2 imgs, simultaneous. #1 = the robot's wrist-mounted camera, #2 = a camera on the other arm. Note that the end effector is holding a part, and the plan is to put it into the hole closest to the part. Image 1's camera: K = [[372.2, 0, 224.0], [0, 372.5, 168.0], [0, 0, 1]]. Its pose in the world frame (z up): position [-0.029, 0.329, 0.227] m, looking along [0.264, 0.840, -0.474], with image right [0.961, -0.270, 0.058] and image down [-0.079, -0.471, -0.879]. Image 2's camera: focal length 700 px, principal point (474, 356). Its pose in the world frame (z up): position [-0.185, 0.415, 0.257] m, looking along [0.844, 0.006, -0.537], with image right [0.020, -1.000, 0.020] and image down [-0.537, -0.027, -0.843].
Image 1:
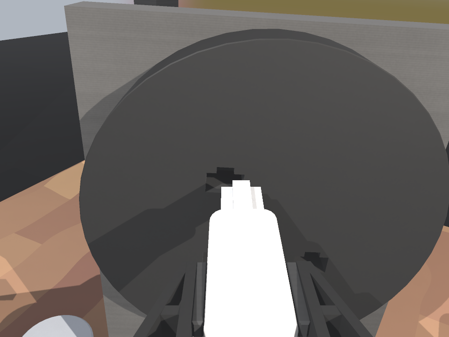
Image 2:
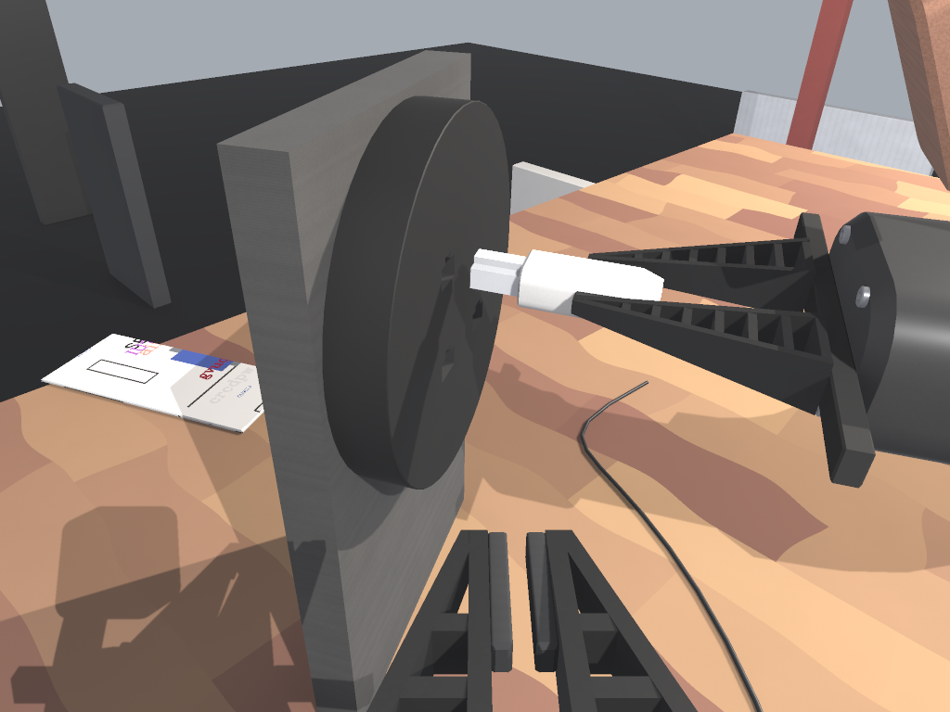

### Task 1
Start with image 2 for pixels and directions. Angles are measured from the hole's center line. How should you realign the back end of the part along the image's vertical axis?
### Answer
Tilt it up

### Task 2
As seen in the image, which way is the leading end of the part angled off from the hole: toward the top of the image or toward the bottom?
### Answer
top

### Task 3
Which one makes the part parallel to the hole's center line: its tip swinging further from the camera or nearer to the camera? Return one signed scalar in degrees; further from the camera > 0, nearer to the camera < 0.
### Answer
1

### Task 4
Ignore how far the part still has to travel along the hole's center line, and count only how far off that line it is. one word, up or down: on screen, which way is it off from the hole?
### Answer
up

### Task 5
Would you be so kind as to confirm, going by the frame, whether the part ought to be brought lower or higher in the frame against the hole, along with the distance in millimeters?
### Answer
Lower, 2.3 mm

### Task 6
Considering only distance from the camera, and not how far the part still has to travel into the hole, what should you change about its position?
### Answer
Move it closer to the camera

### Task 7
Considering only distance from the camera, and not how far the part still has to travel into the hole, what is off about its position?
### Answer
It is too far from the camera
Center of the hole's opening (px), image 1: (224, 183)
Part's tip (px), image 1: (240, 195)
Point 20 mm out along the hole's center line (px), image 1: (224, 221)
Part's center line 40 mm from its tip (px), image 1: (248, 305)
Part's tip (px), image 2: (475, 268)
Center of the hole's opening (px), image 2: (448, 272)
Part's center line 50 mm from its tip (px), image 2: (645, 298)
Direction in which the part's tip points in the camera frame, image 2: [-0.96, -0.20, 0.21]
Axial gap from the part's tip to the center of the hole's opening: 6.8 mm
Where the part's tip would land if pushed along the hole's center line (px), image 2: (453, 265)
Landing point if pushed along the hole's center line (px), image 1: (239, 183)
